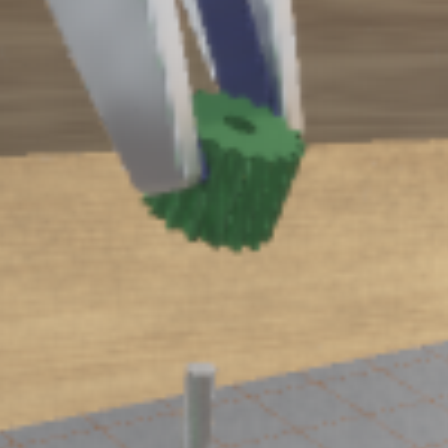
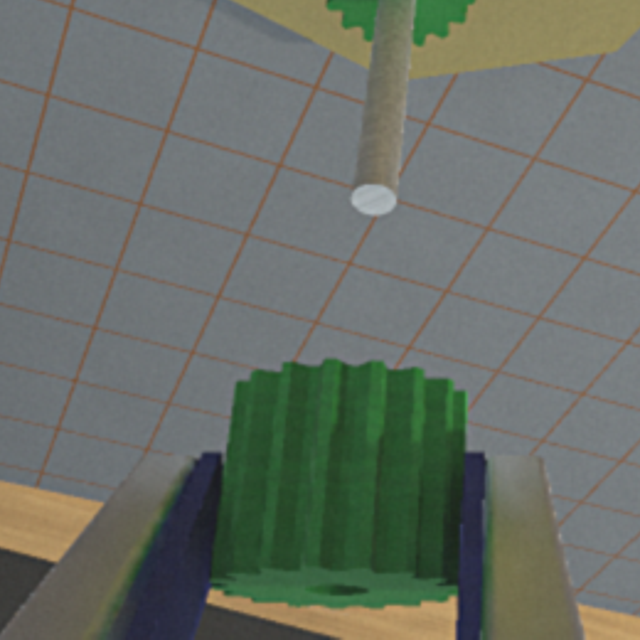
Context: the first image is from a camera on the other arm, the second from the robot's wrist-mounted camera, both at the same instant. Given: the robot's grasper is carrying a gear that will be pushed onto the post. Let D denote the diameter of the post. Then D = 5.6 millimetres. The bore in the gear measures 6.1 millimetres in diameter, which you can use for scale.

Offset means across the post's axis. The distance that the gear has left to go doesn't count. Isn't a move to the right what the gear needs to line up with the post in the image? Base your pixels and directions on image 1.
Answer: Yes
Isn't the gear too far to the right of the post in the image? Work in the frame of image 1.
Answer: No
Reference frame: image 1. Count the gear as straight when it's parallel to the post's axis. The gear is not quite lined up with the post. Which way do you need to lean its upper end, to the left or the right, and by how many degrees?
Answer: To the left, 14°
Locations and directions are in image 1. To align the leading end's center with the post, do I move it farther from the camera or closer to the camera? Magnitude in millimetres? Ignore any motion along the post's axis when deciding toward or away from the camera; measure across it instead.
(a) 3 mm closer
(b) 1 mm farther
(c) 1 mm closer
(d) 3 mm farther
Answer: c
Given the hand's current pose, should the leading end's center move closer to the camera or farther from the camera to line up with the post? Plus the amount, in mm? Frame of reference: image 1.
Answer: 1 mm closer
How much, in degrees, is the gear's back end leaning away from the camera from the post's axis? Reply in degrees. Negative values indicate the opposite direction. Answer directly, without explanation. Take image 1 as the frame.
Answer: -9
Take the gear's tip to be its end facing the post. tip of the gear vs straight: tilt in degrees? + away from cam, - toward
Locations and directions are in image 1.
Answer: +9°
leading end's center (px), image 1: (207, 214)
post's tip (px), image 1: (200, 368)
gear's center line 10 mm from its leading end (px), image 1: (225, 166)
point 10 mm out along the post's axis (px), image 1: (205, 317)
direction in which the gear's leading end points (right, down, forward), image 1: [-0.36, 0.81, 0.45]
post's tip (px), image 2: (373, 199)
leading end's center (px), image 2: (352, 397)
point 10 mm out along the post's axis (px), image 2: (366, 262)
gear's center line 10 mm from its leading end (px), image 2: (344, 498)
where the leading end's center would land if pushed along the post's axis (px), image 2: (375, 192)
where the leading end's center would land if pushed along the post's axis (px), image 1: (195, 365)
